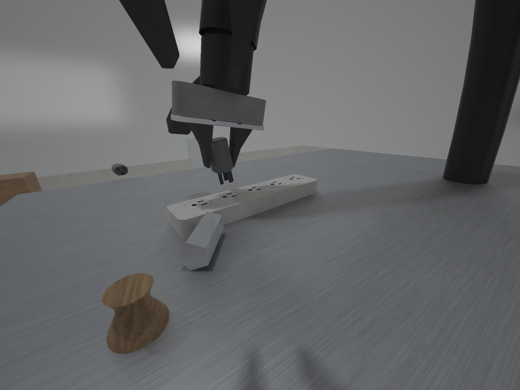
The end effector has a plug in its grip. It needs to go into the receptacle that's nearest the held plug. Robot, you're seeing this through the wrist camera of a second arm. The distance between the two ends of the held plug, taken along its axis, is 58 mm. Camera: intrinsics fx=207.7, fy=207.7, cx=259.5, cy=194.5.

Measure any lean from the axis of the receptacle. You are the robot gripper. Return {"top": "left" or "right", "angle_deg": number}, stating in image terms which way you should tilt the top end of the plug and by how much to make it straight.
{"top": "right", "angle_deg": 8}
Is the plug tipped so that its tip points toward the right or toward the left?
Its tip points toward the right.
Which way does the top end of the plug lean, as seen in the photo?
Left
